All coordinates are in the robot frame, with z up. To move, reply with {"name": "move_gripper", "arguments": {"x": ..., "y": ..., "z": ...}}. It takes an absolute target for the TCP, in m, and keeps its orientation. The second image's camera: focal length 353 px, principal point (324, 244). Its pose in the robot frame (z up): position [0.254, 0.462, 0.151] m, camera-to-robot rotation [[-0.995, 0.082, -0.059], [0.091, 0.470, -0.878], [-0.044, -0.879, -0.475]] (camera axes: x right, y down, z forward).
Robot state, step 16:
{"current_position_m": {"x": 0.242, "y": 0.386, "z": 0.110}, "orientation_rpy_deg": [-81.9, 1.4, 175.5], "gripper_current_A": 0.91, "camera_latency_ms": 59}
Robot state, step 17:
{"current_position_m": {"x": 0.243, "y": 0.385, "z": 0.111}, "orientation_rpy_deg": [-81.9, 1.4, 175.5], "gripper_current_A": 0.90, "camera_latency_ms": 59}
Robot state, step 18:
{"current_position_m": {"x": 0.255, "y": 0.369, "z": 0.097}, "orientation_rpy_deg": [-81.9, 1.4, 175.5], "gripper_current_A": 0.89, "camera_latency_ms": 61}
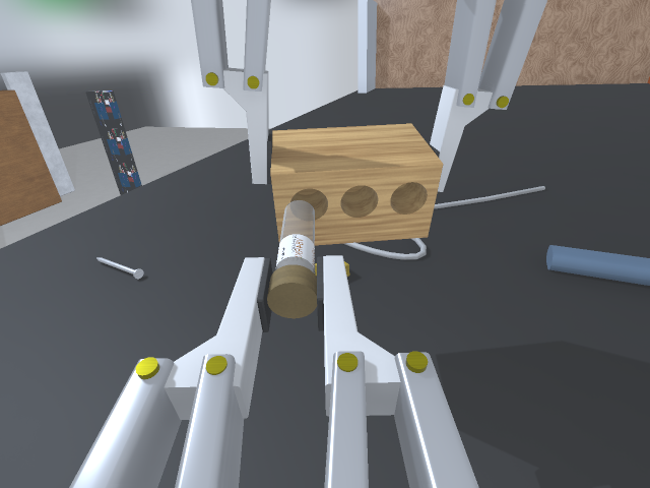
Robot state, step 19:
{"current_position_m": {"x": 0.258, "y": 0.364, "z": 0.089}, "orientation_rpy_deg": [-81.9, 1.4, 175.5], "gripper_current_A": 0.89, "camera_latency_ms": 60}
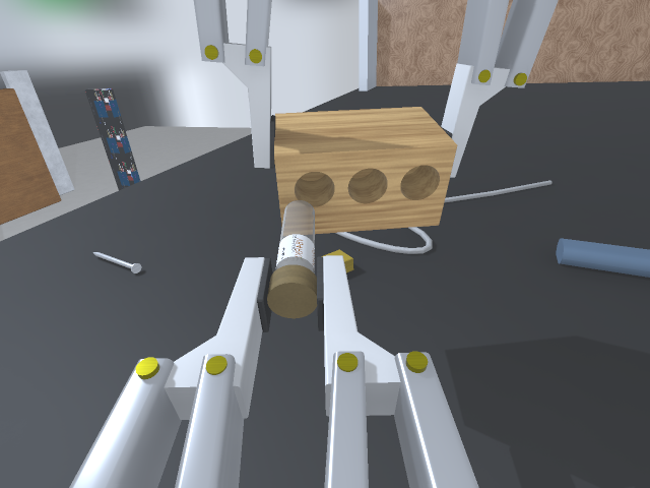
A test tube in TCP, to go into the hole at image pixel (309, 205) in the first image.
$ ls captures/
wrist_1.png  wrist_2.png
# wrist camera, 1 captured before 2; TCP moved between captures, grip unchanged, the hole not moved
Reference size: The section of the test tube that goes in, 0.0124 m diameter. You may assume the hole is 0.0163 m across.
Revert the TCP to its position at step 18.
{"name": "move_gripper", "arguments": {"x": 0.255, "y": 0.369, "z": 0.097}}

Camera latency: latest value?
60 ms
